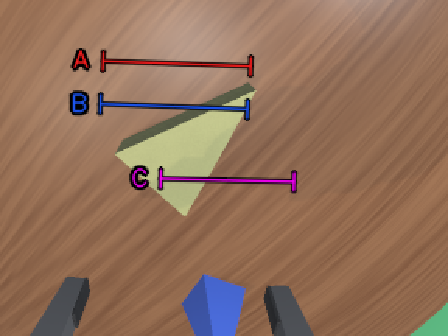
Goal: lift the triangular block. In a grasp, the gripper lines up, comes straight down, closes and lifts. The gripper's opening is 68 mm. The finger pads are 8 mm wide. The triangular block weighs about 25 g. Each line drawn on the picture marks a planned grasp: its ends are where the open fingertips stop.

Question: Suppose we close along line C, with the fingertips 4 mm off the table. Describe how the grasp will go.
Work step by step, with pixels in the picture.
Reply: Open fingertips: (160, 178) and (293, 181)
Way in: a finger hits the triangular block at (157, 185).
Answer: A finger hits the triangular block on the way in.
